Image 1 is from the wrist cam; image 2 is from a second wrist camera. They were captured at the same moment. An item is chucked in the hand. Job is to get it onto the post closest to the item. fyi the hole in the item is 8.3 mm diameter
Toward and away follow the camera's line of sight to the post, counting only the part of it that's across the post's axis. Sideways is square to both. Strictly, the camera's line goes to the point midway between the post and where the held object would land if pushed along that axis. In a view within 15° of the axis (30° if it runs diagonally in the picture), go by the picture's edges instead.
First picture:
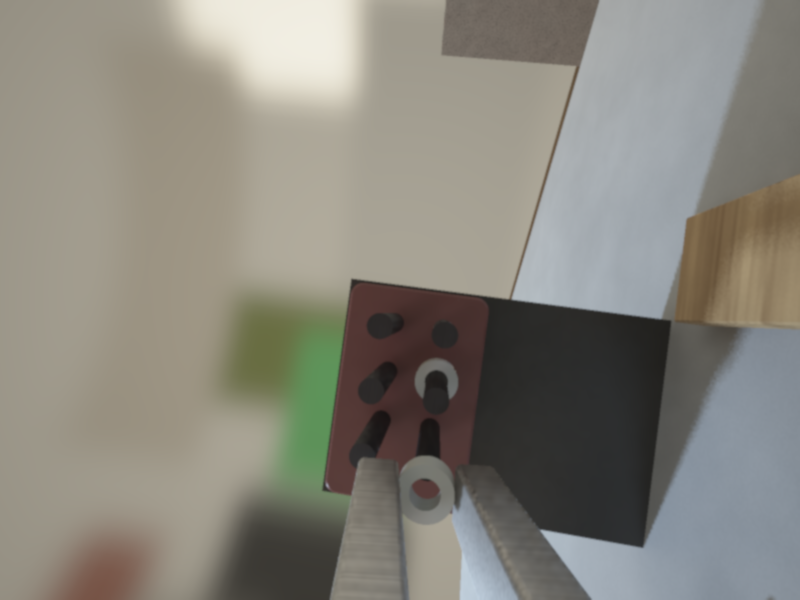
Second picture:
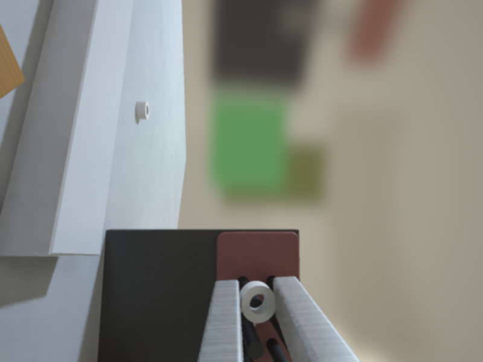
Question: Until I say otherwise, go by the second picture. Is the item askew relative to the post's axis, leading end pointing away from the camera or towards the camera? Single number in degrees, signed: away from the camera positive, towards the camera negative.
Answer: -1

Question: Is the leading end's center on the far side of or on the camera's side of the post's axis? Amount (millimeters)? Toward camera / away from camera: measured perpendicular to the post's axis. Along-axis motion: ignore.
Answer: 3.8 mm to the camera's side

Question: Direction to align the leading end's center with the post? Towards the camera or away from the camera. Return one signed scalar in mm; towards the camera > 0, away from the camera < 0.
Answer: -3.8

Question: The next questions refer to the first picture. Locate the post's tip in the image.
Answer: (427, 467)

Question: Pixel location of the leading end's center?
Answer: (426, 483)

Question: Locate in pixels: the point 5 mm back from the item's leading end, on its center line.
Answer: (425, 491)

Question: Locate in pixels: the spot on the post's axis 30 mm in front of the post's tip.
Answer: (423, 520)

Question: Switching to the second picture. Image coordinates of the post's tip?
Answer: (255, 307)

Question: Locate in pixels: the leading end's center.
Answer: (255, 298)

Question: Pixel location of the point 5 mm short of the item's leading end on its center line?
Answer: (257, 302)

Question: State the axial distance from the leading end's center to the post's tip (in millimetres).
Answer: 0.4

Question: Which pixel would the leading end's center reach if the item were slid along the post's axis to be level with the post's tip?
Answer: (255, 297)

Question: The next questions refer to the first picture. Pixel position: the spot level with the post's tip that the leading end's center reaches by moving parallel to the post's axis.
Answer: (426, 482)
